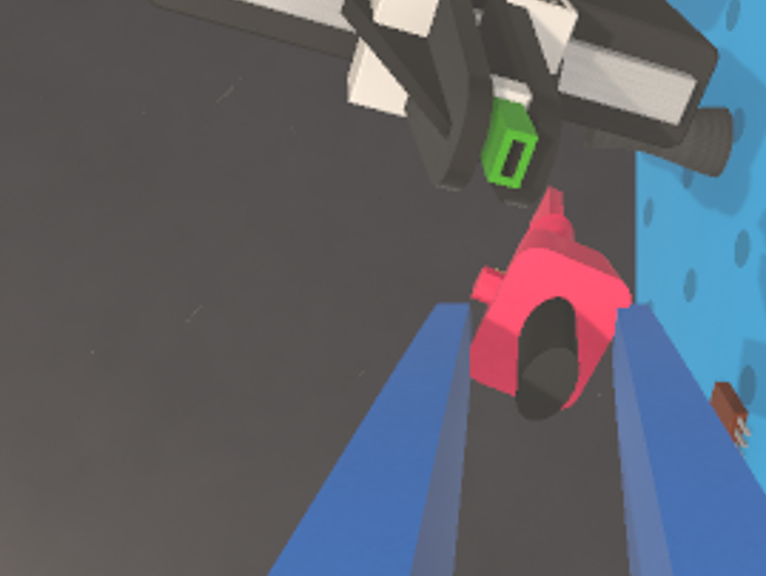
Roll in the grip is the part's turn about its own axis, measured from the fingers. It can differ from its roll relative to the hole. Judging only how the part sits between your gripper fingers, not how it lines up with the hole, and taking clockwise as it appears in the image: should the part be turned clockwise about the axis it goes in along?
No
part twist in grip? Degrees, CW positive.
+25°
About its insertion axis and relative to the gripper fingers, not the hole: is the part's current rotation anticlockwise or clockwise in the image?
clockwise
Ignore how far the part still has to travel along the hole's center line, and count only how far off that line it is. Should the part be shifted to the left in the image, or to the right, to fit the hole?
It should be shifted to the left.
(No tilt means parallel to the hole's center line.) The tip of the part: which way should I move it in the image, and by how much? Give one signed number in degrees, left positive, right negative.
9°
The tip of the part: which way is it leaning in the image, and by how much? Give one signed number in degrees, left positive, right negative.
-9°
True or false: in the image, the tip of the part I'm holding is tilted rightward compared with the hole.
True
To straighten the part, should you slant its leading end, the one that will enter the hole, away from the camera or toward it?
toward
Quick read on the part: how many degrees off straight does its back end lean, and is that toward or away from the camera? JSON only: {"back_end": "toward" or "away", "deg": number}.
{"back_end": "toward", "deg": 8}
